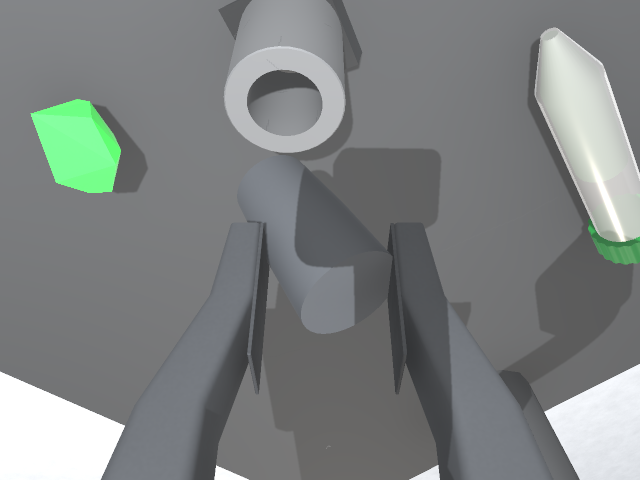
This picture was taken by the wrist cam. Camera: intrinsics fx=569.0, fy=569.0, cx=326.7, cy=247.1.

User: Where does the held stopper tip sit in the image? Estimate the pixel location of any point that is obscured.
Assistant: [272, 187]
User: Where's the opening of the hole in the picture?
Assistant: [284, 104]
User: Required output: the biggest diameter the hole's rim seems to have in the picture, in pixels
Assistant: 76
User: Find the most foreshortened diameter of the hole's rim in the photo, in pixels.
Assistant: 65
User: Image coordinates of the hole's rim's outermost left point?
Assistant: [246, 99]
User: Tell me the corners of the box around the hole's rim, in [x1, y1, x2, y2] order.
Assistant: [247, 69, 322, 135]
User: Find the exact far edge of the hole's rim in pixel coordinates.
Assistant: [281, 135]
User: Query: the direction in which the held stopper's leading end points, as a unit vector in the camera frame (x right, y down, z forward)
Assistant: [-0.48, -0.63, 0.61]
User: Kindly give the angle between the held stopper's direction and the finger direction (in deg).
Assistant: 29
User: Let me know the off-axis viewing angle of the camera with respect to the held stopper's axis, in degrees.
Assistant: 45
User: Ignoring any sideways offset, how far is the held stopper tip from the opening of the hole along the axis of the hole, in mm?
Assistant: 37.0 mm
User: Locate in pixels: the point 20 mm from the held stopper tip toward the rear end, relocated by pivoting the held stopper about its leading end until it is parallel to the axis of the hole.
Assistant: [266, 248]
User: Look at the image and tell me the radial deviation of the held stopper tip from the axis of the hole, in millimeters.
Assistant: 1.1
